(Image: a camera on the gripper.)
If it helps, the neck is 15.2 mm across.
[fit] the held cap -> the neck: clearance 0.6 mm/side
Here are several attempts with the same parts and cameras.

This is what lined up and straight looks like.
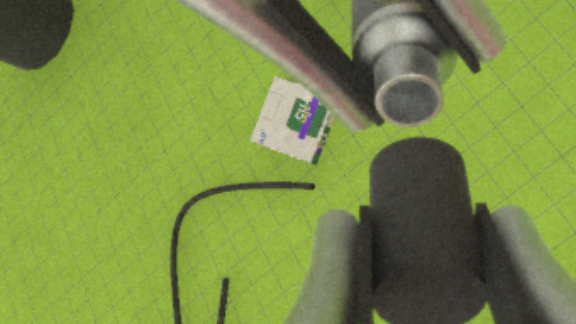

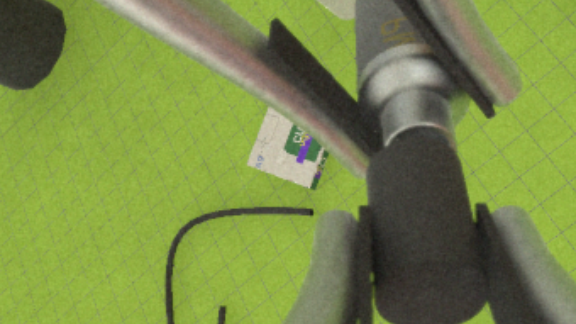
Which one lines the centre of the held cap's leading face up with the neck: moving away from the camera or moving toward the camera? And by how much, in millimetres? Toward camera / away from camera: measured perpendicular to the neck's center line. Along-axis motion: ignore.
away, 1 mm
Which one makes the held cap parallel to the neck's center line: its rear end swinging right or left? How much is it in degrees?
left, 1.2 deg
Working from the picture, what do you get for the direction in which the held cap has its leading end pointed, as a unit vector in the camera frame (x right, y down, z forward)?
[-0.03, -0.65, 0.76]

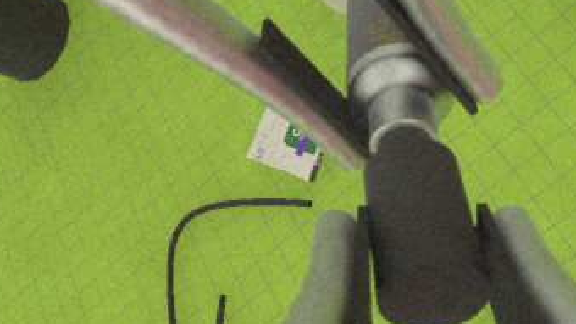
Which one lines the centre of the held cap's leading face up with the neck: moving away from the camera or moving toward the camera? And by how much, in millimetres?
away, 4 mm
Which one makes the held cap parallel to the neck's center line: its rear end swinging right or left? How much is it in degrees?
left, 3.7 deg
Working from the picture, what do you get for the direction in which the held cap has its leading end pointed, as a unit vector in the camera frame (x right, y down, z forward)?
[-0.07, -0.65, 0.75]

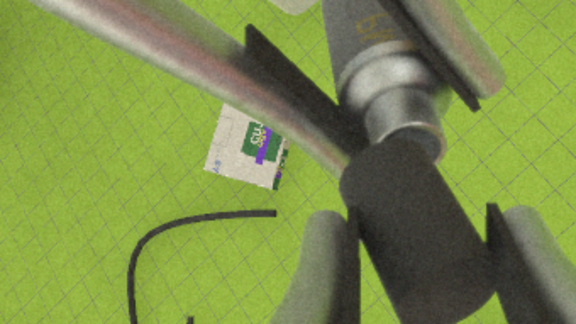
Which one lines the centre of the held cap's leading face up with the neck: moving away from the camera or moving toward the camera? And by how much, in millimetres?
0 mm
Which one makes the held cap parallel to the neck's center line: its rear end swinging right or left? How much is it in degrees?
left, 12.4 deg
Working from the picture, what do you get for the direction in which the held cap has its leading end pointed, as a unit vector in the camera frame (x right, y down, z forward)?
[-0.34, -0.64, 0.69]

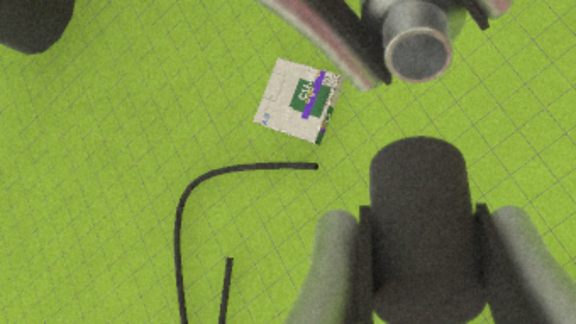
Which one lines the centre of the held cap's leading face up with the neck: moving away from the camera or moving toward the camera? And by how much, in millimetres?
toward, 6 mm
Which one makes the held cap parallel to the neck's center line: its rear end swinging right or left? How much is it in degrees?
right, 0.4 deg
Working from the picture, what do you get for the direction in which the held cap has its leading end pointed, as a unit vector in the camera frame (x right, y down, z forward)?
[0.00, -0.71, 0.70]

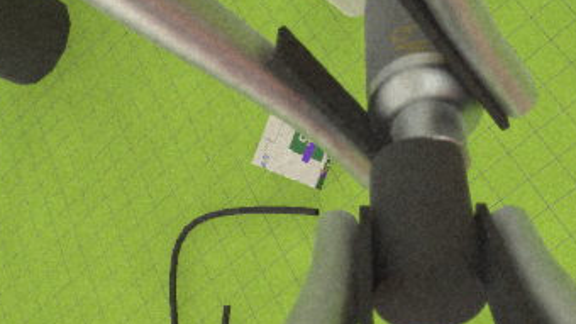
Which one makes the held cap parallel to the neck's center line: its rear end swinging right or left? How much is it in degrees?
0.0 deg
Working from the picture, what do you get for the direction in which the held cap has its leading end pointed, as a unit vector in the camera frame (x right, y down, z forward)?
[0.00, -0.67, 0.74]

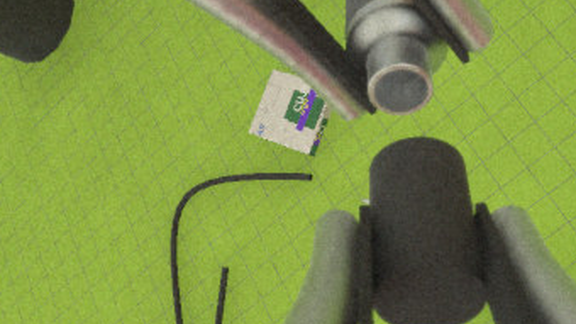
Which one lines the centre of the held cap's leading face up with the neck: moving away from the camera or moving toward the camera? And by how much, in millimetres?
away, 2 mm
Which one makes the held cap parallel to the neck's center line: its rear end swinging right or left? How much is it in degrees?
0.0 deg
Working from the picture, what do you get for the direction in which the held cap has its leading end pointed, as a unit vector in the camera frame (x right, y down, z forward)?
[-0.01, -0.68, 0.73]

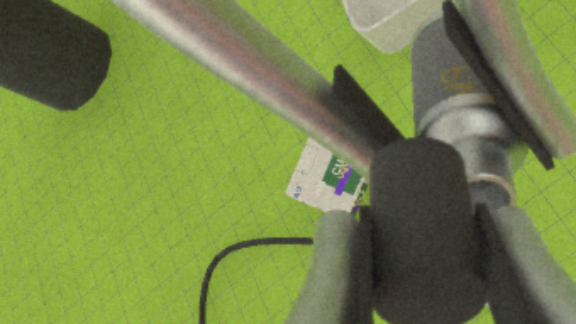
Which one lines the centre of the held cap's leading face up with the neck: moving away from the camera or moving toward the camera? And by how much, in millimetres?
away, 11 mm
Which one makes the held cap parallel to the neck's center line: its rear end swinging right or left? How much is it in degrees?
left, 2.1 deg
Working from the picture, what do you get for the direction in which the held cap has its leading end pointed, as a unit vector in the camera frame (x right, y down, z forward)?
[0.00, -0.67, 0.74]
